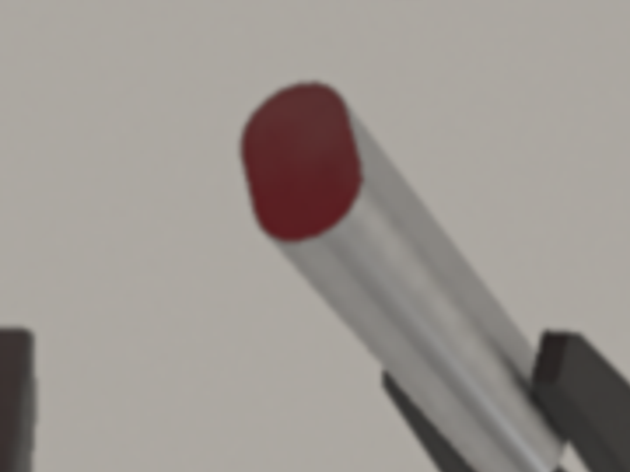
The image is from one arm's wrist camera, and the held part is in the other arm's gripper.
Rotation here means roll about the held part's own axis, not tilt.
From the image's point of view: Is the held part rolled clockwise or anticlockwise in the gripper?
Anticlockwise
